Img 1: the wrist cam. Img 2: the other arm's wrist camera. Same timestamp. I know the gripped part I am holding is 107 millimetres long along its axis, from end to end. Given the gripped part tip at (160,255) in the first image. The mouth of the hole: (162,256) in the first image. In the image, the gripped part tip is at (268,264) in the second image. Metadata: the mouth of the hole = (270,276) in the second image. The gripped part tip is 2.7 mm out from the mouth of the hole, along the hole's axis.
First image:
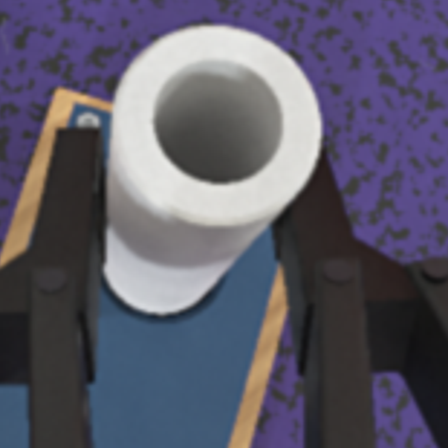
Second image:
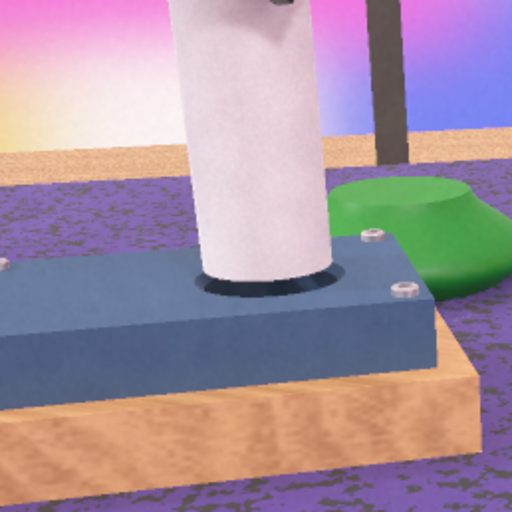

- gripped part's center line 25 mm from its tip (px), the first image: (168,235)
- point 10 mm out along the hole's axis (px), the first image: (165,249)
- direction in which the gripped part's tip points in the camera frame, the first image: [-0.06, 0.24, 0.97]
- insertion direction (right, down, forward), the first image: [-0.06, 0.24, 0.97]
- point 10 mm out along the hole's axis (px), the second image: (265,233)
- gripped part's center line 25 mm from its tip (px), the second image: (256,152)
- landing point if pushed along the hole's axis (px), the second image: (269,275)
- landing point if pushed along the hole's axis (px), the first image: (159,256)

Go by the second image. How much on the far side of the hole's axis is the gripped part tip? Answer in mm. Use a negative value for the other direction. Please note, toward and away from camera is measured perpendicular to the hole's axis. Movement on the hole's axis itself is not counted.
0.6
